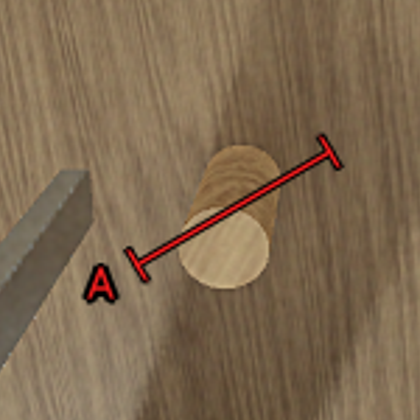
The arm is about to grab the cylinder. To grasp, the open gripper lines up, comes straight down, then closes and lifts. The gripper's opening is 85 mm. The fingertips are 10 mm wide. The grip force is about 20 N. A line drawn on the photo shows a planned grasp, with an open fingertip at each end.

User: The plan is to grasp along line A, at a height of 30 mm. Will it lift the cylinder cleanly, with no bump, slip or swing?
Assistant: Yes
